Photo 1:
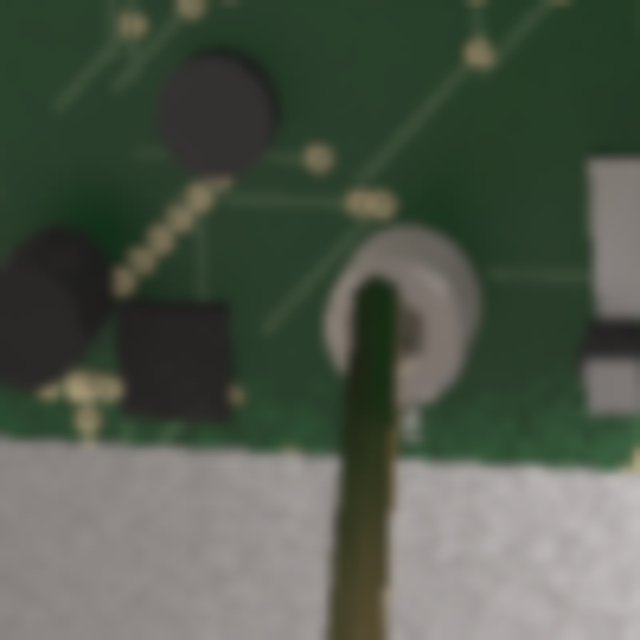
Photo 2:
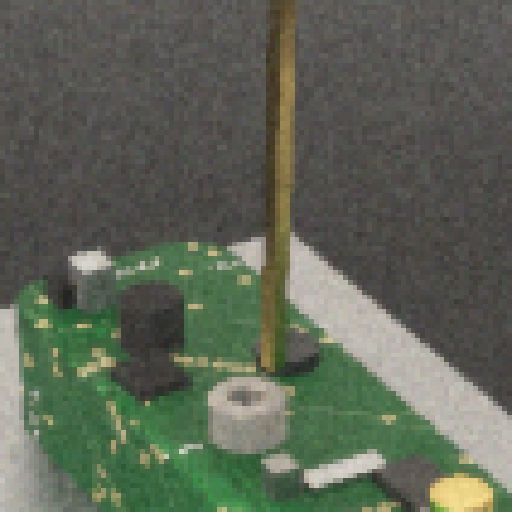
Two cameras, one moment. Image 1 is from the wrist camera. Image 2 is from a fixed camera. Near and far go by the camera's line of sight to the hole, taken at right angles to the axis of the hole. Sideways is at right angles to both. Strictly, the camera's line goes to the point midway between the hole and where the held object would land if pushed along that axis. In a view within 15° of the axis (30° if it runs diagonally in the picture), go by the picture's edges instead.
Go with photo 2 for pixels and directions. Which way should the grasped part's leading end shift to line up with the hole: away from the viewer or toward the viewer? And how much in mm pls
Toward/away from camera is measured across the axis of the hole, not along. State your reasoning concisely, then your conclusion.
Photo 2: tip at (273, 362), hole at (246, 394)
Photo 1: tip at (377, 298), hole at (394, 334)
Let g be the gap along the axis, d the offset away from photo 2's camera, and s the offset to the right in photo 2
s ≈ 2.9 mm
In photo 2 it looks 3.4 mm out along the axis: 0.86 g + 0.51 d = 3.4
In photo 1 it looks -1.8 mm across the axis (right is positive): -1.0 d - 0.02 s = -1.8
Solving: g = 2.9 mm, d = 1.7 mm
So: 1.7 mm toward
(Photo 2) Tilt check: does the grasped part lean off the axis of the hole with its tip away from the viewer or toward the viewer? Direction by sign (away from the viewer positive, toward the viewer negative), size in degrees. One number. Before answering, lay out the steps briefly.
Tip at (273, 362)
30 mm back along its center line: (278, 149)
If it were straight, that would be at (268, 118)
The difference has a component of 26.5 px toward the viewer
At about 4.28 px/mm, that's 26.5 / 4.28 = 6.2 mm
Its rear end leans asin(6.2 / 30) = 12° that way, so its tip points away from the viewer
So: 12
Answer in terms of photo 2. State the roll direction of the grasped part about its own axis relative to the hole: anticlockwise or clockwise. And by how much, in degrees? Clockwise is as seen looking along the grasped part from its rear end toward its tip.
Hard to tell from this view: somewhere between 20° clockwise and 8° anticlockwise. I'd look again from closer, or from another side.
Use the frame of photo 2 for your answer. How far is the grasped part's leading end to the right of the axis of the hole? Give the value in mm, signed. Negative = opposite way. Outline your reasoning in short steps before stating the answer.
Tip at (273, 362), hole at (246, 394)
Gap along the axis ≈ 3.0 mm
Pushed straight in, it lands at (273, 385)
Its miss has a component of 26.8 px to the right
Scale that way ≈ 9.1 px/mm
Offset = 26.8 / 9.1 = 2.9 mm
So: 2.9
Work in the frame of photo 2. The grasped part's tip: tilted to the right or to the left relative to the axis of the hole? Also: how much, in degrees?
2° left
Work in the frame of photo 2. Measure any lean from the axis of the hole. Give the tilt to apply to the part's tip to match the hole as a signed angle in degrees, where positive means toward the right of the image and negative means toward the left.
+2°
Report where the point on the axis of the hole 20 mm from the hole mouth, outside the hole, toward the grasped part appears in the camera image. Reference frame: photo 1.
(307, 513)
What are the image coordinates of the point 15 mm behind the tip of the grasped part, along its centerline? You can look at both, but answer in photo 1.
(369, 445)
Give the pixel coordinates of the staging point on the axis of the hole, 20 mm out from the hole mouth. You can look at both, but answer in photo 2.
(242, 234)
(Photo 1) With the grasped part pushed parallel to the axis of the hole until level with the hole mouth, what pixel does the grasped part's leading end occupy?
(389, 276)
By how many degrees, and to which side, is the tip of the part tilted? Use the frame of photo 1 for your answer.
12° to the left
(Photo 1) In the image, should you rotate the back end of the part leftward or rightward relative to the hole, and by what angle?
Leftward, 12°
